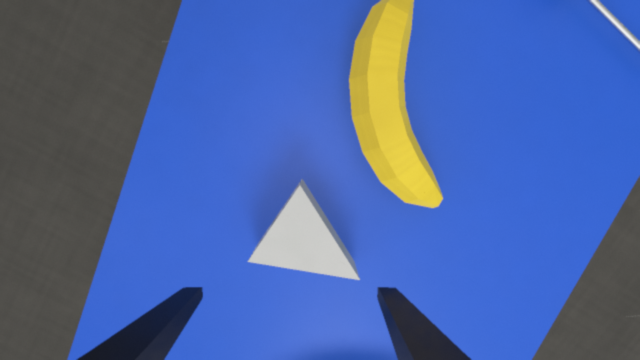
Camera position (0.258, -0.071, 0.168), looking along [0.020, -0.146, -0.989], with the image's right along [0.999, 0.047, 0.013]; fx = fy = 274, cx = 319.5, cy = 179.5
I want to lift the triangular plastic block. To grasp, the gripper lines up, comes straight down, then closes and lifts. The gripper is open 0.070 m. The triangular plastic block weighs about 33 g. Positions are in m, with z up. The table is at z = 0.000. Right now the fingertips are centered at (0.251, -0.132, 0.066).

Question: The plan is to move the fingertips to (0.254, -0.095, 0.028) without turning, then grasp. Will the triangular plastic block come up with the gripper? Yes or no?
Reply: No
